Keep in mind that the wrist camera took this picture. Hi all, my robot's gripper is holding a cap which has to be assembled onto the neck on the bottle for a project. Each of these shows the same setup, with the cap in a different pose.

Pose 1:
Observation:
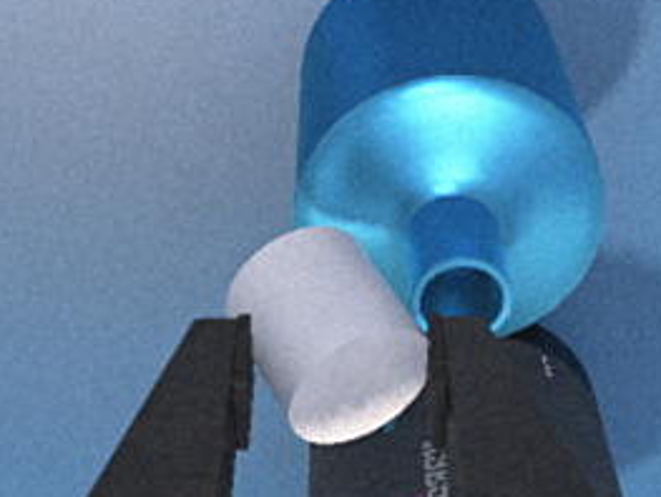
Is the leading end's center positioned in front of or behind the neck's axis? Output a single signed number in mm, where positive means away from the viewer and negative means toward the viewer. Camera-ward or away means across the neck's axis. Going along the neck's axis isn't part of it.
-7.4
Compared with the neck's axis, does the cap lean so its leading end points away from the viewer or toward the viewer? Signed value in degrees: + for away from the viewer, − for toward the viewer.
-16
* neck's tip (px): [461, 302]
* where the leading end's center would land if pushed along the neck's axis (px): [295, 263]

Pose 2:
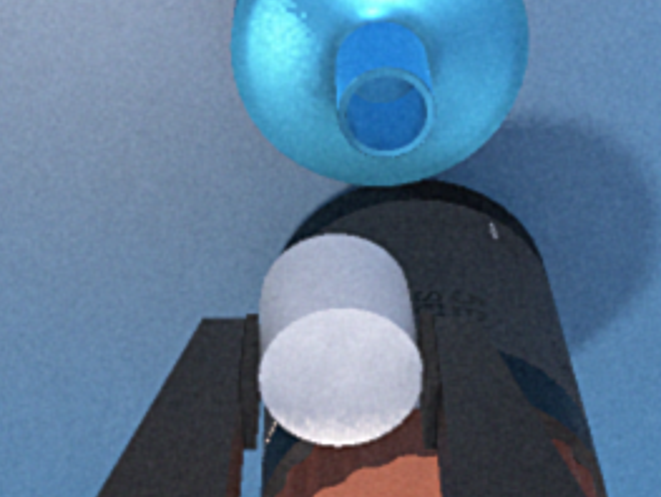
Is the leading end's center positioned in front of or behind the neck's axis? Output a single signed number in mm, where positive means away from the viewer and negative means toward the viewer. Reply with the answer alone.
13.4
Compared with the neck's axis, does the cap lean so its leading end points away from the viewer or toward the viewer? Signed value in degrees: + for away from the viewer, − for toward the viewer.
4
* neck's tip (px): [386, 114]
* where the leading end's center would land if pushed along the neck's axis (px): [332, 202]
